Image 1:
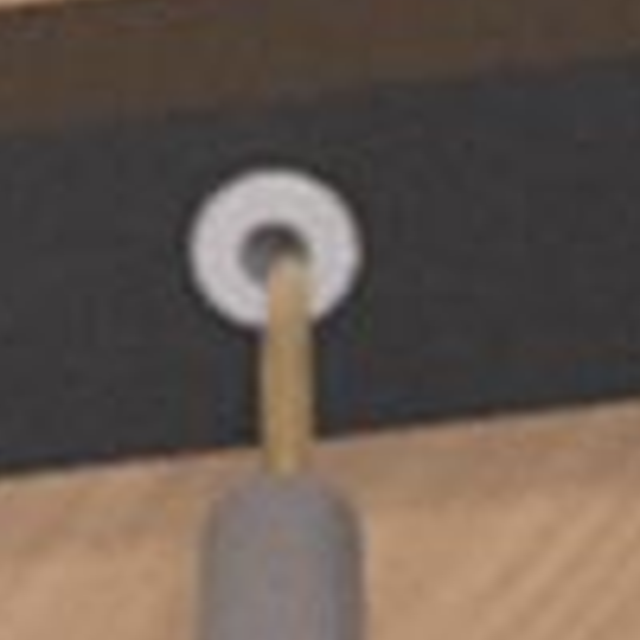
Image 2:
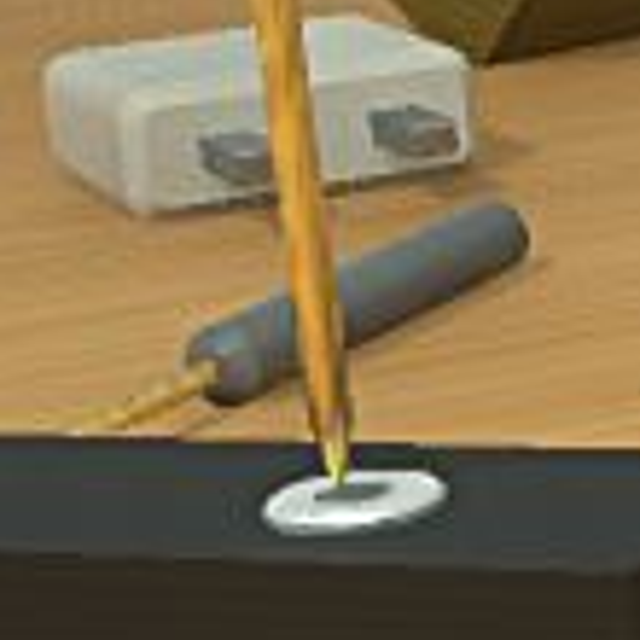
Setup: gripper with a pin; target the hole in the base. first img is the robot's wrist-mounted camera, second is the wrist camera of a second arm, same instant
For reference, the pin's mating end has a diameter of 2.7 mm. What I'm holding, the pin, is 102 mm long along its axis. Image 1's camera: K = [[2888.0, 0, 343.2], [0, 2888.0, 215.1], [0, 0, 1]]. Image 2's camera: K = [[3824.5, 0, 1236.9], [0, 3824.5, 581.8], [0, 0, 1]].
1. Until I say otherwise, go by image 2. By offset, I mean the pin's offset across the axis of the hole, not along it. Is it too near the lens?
No
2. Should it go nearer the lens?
Yes
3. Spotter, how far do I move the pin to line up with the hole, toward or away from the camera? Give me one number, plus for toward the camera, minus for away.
+0.7 mm
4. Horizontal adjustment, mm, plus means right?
0.8 mm
